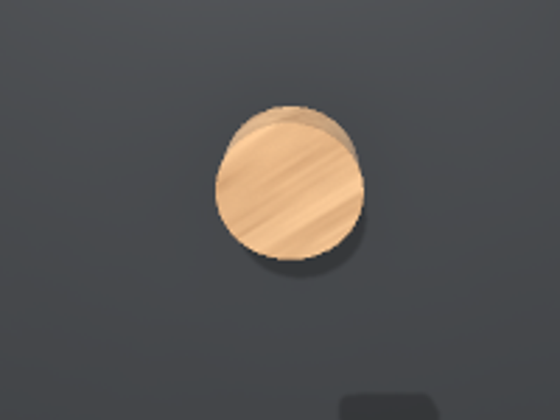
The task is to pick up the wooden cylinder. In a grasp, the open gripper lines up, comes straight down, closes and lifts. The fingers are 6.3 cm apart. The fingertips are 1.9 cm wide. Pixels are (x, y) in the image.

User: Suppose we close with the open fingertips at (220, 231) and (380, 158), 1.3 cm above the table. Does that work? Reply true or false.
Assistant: true
